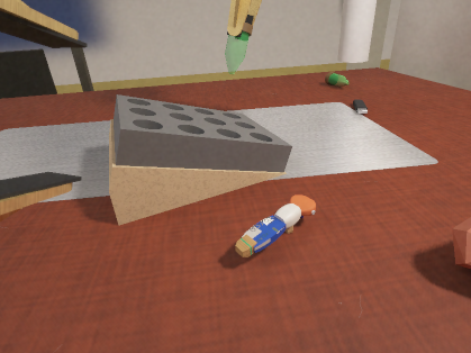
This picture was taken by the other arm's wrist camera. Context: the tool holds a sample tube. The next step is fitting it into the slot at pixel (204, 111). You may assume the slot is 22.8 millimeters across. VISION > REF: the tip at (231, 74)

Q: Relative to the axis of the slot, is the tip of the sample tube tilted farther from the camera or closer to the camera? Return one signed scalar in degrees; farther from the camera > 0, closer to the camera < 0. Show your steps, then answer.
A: If it were straight, the sample tube would be seen about 87° from end-on
It's seen about 94° from end-on
Its tail end leans 94 - 87 = 7° farther from the camera, so its tip points closer to the camera
=> -7

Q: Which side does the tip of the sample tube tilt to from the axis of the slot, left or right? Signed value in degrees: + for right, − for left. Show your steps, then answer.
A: Tip at (231, 74)
30 mm back along its center line: (236, 46)
If it were straight, that would be at (237, 46)
The difference has a component of 1.1 px left
At about 0.92 px/mm, that's 1.1 / 0.92 = 1.2 mm
Its tail end leans asin(1.2 / 30) = 2° that way, so its tip points right
=> 2
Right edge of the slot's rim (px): (214, 114)
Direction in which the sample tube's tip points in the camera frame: [-0.20, 0.97, 0.15]
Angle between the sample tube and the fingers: 8°
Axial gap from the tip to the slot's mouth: 46.4 mm
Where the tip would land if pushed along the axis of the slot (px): (221, 113)
